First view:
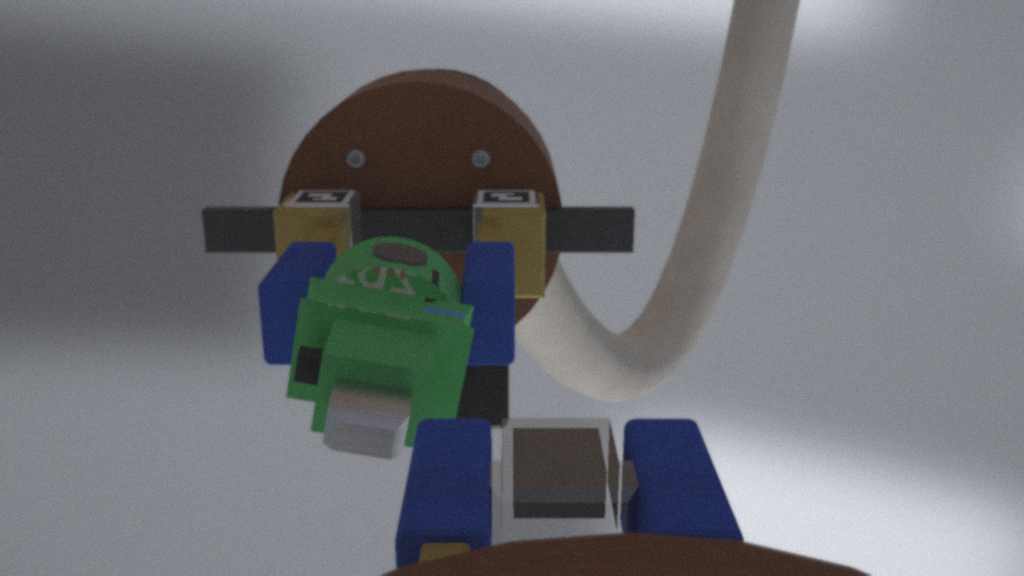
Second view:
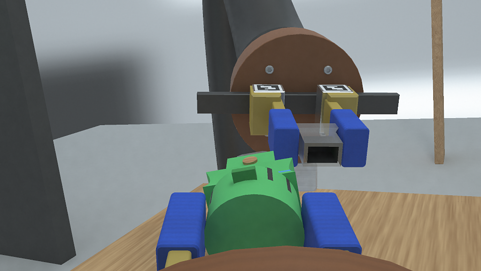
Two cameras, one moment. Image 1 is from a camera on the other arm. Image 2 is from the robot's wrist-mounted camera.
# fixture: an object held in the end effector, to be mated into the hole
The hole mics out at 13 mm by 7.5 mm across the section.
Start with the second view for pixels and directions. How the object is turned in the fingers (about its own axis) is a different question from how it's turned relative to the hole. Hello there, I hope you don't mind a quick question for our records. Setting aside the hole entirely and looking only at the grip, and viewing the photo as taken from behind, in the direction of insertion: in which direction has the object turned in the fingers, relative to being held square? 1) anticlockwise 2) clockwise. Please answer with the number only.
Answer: 1
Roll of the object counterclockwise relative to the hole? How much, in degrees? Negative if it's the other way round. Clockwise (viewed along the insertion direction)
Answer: 12
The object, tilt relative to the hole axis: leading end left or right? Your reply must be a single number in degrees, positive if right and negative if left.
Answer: 3
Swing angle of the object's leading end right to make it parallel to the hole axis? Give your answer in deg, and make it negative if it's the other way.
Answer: -3
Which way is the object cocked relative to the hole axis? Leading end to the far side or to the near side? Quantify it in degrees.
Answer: 0°
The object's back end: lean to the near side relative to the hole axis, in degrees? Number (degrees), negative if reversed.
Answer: 0
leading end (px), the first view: (363, 440)
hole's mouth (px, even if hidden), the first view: (555, 449)
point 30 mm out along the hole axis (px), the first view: (547, 371)
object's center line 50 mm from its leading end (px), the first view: (388, 320)
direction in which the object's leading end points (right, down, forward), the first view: [0.04, 0.33, -0.94]
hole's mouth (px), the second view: (322, 154)
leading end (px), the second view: (253, 158)
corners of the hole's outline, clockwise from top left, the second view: (308, 146), (338, 146), (337, 163), (307, 163)
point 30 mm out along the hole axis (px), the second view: (338, 185)
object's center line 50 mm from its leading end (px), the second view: (253, 219)
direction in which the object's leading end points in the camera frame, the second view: [0.03, -0.34, 0.94]
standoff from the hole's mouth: 0.4 mm
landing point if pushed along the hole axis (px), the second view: (253, 157)
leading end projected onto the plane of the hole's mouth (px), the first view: (363, 441)
